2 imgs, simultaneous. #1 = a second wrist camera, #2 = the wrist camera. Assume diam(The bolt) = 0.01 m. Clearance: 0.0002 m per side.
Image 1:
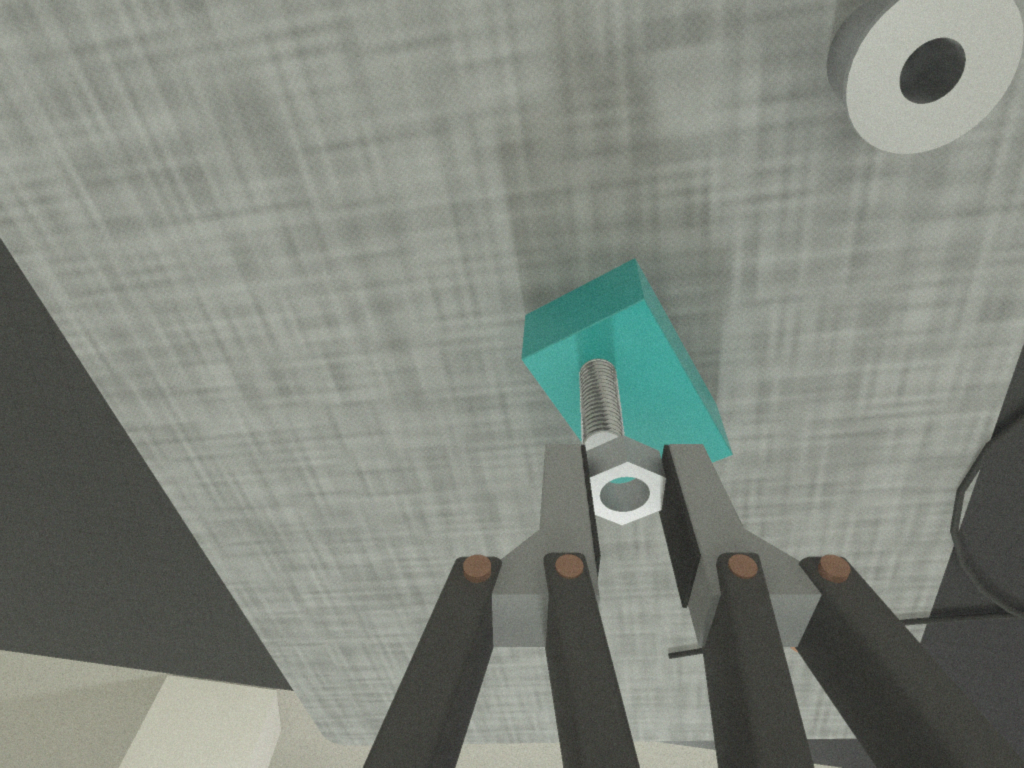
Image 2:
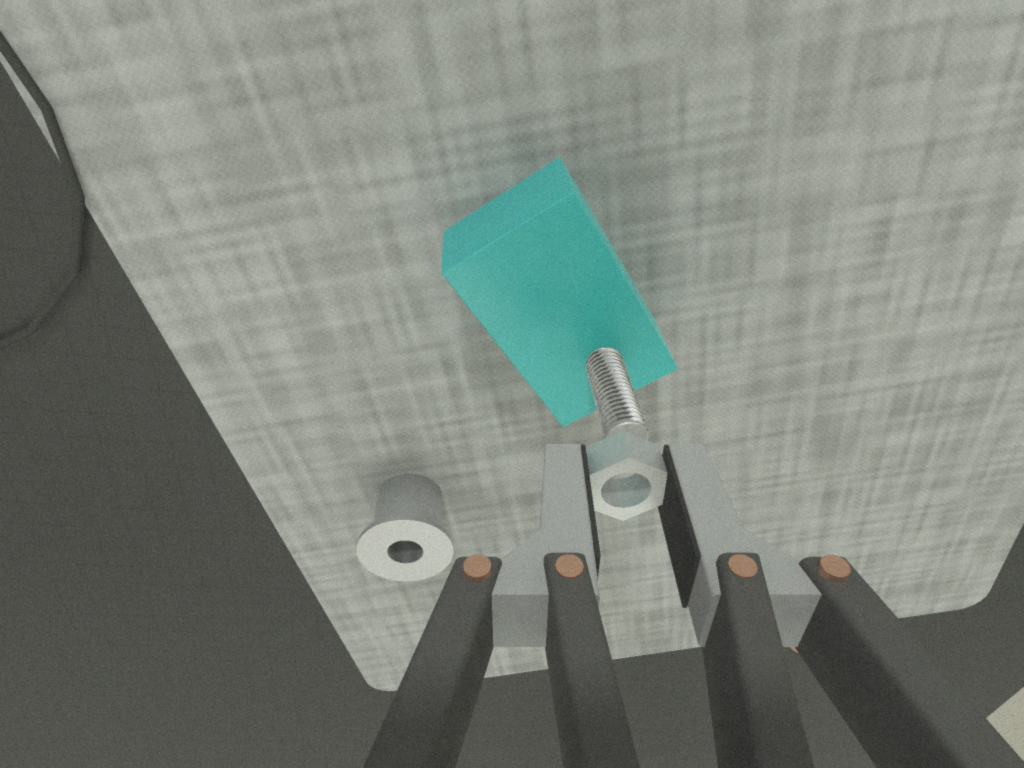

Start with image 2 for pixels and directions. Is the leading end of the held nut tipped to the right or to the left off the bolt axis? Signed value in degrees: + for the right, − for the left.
2
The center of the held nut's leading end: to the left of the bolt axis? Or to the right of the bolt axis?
left
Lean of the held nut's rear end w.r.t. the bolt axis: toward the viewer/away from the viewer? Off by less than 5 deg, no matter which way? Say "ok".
ok
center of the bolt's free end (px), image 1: (603, 447)
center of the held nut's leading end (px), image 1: (620, 466)
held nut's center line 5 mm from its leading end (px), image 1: (622, 482)
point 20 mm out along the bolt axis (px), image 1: (609, 513)
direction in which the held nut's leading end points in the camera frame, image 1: [0.02, -0.59, 0.81]
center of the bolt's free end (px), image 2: (627, 438)
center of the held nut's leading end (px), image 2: (619, 461)
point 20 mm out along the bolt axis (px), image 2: (648, 505)
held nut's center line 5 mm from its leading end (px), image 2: (623, 478)
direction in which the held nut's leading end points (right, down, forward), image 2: [-0.02, -0.59, 0.80]
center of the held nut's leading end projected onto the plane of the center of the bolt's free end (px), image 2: (613, 441)
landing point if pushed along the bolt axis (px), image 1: (617, 446)
